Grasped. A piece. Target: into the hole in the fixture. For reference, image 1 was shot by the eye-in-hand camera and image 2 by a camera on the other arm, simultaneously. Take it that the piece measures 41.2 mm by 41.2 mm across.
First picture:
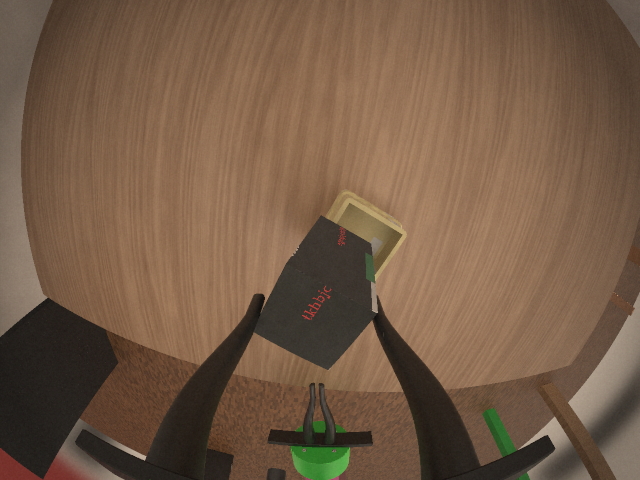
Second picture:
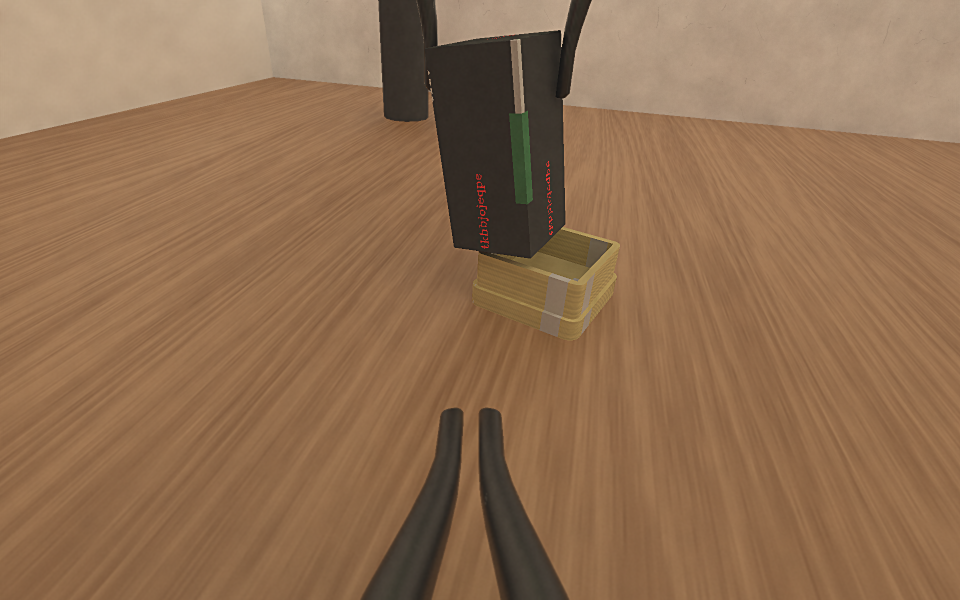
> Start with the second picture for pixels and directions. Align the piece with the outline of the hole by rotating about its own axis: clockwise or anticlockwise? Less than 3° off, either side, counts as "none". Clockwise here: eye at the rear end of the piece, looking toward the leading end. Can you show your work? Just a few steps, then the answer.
Across its leading end, its midline runs from (475, 231) to (549, 240)
Matched to the hole, that would run from (476, 231) to (548, 241)
So it's rolled about 2° anticlockwise
Answer: none
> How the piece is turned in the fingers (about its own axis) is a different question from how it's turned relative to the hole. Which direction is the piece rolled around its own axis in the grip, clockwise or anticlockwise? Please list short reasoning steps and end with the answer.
Across its leading end, its midline runs from (475, 231) to (549, 240)
Square in the fingers, that would run from (469, 239) to (552, 232)
So it's rolled about 28° clockwise
Answer: clockwise
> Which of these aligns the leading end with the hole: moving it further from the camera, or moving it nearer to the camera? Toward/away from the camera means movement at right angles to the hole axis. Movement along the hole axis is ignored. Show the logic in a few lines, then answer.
The second picture: leading end at (510, 236), hole at (551, 247)
The first picture: leading end at (332, 252), hole at (359, 246)
Let g be the gap along the axis, d the offset away from the second picture's camera, and s the offset to the right in the second picture
s ≈ -20.7 mm
In the second picture it looks 3.1 mm out along the axis: 0.9 g + 0.43 d + 0.02 s = 3.1
In the first picture it looks -3.3 mm out along the axis: 0.39 g - 0.8 d + 0.46 s = -3.3
Solving: g = 6.2 mm, d = -4.8 mm
Answer: further
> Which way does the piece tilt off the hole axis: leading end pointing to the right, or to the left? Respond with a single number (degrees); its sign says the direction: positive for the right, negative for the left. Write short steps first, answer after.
Leading end at (510, 236)
50 mm back along its center line: (502, 132)
If it were straight, that would be at (520, 132)
The difference has a component of 18.3 px to the left
At about 2.25 px/mm, that's 18.3 / 2.25 = 8.1 mm
Its rear end leans asin(8.1 / 50) = 9° that way, so its leading end points to the right
Answer: +9
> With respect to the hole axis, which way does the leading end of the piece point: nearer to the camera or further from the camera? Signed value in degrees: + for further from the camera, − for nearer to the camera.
-1
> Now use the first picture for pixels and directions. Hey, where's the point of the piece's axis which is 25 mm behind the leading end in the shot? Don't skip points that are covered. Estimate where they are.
(328, 266)
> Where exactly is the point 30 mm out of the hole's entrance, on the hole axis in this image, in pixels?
(366, 262)
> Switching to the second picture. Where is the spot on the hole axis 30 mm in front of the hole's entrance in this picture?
(559, 190)
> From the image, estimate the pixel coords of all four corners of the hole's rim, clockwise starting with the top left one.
(485, 251), (530, 220), (613, 243), (577, 281)
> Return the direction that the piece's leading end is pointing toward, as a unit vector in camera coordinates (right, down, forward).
[0.11, 0.86, 0.50]
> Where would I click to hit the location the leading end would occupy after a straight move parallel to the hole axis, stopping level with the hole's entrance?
(509, 247)
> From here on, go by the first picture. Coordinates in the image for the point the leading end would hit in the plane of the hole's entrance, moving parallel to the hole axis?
(332, 249)
